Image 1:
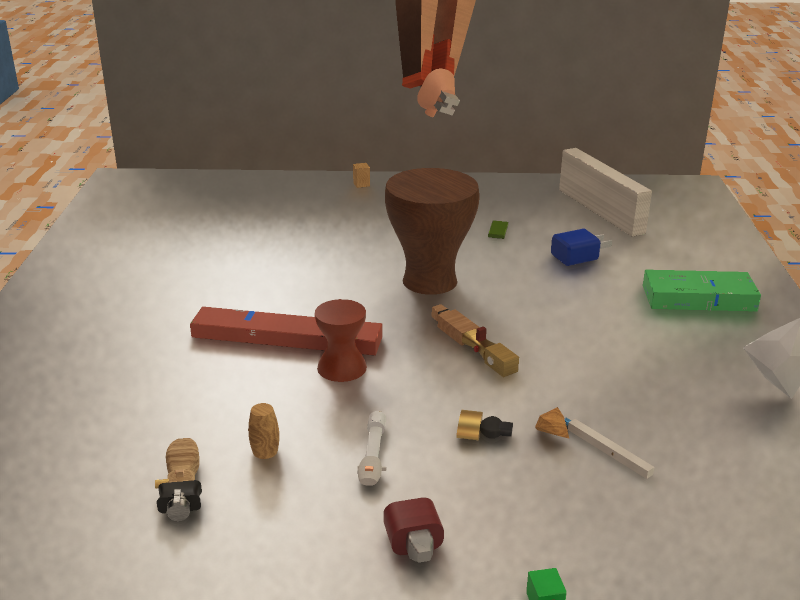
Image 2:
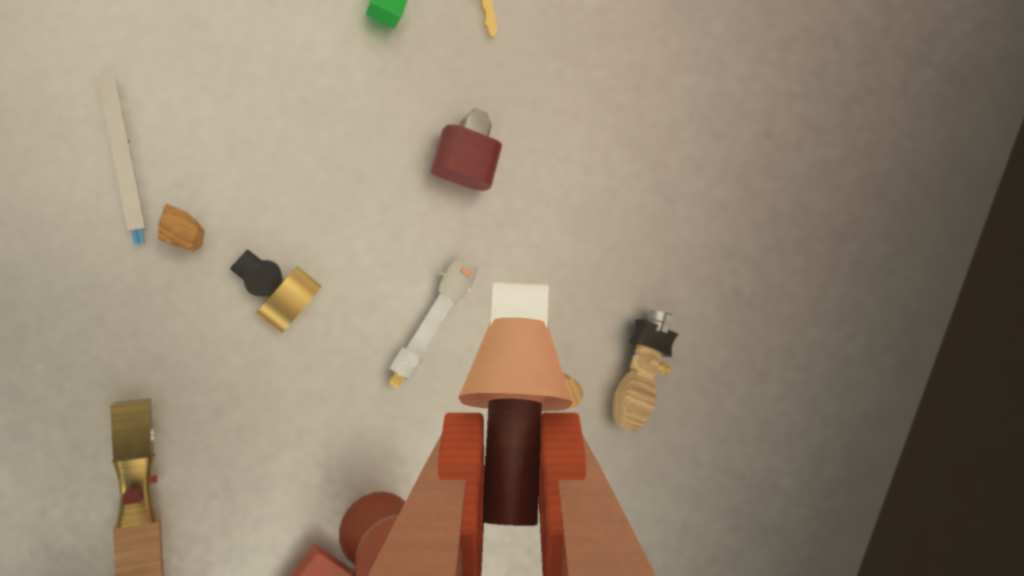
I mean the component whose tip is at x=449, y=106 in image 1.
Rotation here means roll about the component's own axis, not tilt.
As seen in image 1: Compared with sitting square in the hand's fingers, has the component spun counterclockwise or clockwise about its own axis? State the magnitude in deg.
0°
